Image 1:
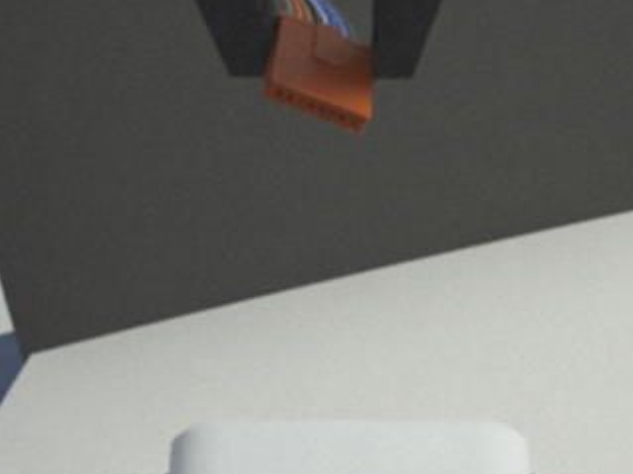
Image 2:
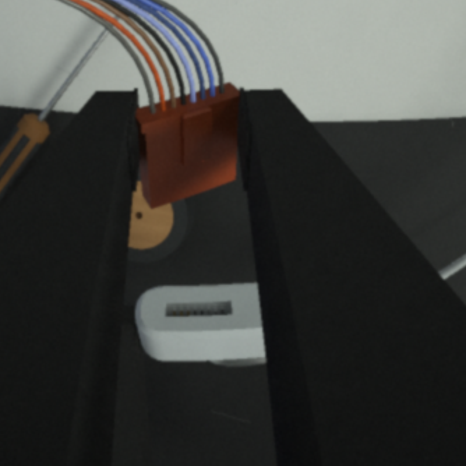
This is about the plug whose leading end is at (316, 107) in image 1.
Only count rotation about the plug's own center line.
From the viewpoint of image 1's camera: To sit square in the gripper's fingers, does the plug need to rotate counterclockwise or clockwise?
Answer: counterclockwise
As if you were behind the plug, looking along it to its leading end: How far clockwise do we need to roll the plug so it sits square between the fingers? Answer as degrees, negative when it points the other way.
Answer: 27
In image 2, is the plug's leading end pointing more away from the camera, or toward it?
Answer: away
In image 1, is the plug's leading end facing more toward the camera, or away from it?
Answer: toward
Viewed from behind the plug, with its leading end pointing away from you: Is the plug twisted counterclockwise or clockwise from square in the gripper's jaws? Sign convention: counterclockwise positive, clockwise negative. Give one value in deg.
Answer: 27
